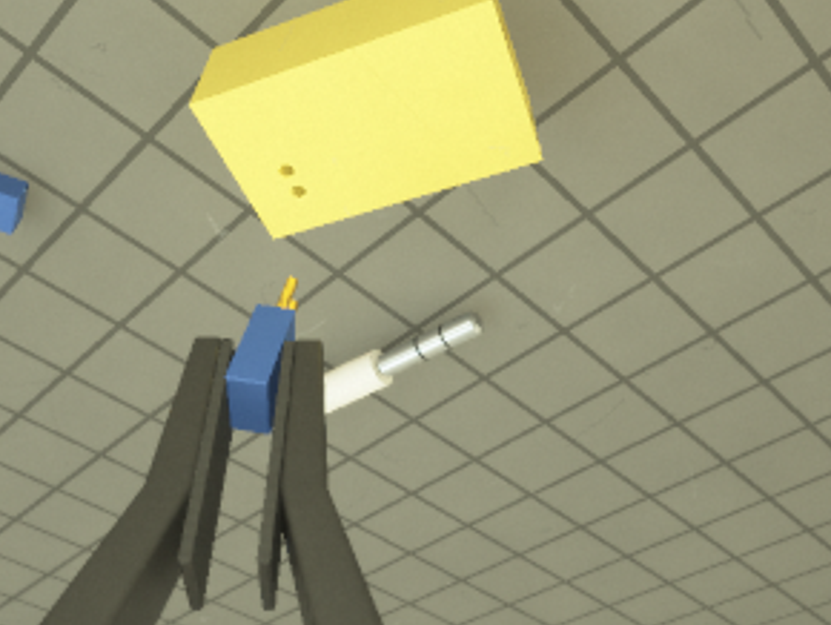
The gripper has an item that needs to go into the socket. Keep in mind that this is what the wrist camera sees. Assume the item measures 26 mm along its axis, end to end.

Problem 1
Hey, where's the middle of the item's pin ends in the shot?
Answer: [292, 293]
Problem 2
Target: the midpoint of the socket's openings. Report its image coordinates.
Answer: [292, 182]
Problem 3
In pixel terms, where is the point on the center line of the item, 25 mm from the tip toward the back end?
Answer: [249, 404]
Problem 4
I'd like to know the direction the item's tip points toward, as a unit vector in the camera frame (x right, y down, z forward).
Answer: [0.14, -0.59, 0.80]
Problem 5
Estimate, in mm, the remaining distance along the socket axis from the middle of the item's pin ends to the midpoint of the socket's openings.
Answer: 23 mm
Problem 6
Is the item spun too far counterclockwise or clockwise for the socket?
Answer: Clockwise
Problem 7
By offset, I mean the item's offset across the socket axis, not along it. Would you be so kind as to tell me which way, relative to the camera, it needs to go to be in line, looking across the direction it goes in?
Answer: Toward the camera
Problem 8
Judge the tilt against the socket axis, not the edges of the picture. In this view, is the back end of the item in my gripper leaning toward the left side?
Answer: Yes
